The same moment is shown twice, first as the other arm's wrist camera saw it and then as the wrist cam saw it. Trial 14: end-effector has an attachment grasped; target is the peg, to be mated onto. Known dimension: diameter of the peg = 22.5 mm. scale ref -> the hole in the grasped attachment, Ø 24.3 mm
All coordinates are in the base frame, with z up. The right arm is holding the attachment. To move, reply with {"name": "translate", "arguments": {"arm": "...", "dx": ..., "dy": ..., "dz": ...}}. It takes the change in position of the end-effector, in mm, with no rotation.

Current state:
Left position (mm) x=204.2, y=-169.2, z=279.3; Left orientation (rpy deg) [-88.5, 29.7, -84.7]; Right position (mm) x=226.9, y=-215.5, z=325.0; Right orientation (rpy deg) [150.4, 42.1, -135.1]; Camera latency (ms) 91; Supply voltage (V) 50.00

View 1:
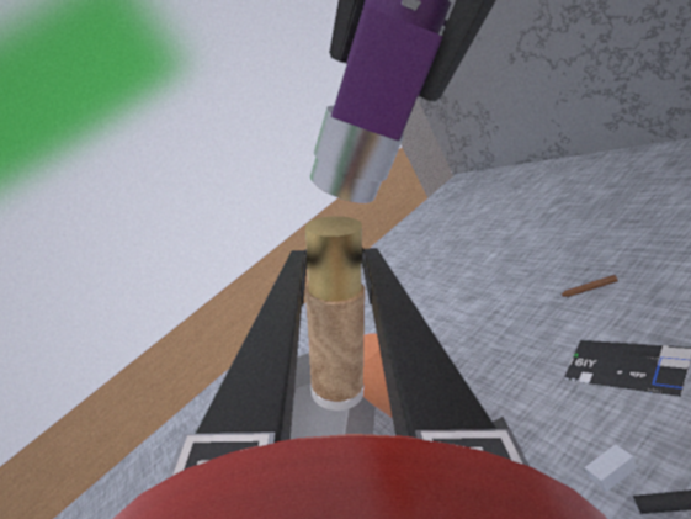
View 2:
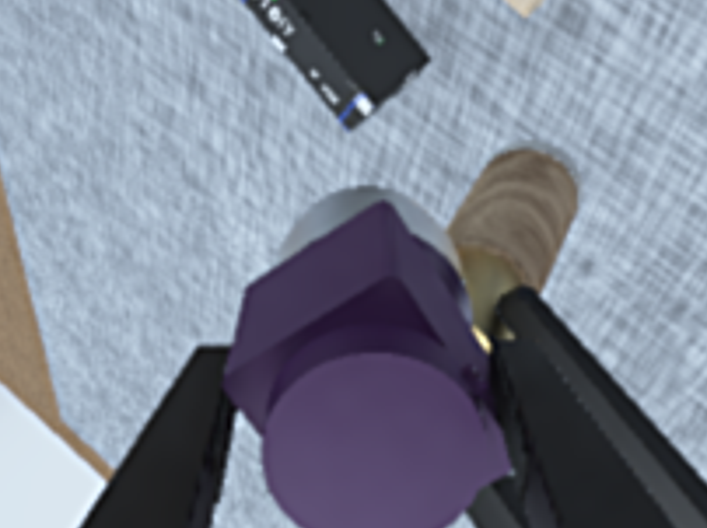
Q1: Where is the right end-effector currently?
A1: x=226.9, y=-215.5, z=325.0
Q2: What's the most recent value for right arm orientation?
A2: [150.4, 42.1, -135.1]
